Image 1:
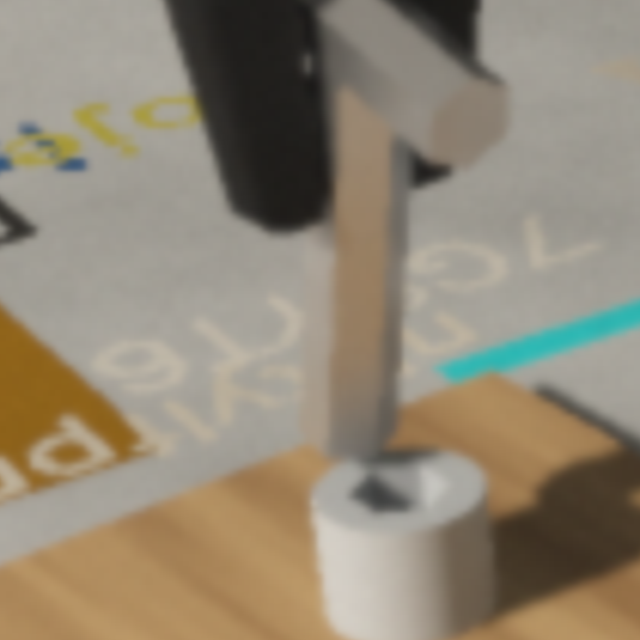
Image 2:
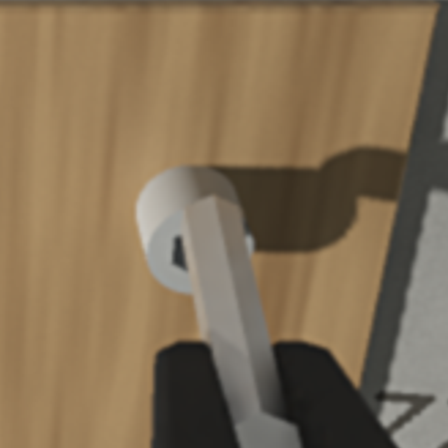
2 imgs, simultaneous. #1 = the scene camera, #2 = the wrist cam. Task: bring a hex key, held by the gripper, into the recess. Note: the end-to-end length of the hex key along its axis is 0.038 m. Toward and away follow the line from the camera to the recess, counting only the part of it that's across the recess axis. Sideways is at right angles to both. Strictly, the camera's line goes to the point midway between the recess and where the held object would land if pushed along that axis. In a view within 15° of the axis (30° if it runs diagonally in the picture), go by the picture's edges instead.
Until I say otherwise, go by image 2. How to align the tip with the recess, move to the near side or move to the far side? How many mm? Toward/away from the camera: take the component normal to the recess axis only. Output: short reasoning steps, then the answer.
Image 2: tip at x=208, y=214, recess at x=199, y=250
Image 1: tip at x=348, y=435, recess at x=398, y=489
Let g be the gap along the axis, d the offset away from image 2's camera, and s the offset to the right in image 2
s ≈ 2.3 mm
In image 2 it looks -3.8 mm out along the axis: 0.57 g + 0.82 d - 0.01 s = -3.8
In image 1 it looks 4.3 mm out along the axis: 0.88 g - 0.3 d + 0.38 s = 4.3
Solving: g = 1.9 mm, d = -5.9 mm
=> far side, 5.9 mm
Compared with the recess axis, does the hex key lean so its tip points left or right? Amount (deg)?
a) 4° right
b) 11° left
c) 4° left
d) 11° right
a
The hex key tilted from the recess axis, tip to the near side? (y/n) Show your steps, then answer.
Tip at x=208, y=214
30 mm back along its center line: x=252, y=423
If it were straight, that would be at x=260, y=373
The difference has a component of 51.8 px to the far side
At about 7.6 px/mm, that's 51.8 / 7.6 = 6.8 mm
Its tail end leans asin(6.8 / 30) = 13° that way, so its tip points to the near side
=> yes
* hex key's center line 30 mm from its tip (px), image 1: x=362, y=93
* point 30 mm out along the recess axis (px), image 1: x=353, y=105
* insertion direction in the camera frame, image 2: [0.00, -0.52, 0.85]
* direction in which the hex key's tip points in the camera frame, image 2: [-0.01, -0.71, 0.70]
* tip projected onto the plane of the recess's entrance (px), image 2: x=205, y=205
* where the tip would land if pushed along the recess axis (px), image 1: x=351, y=458
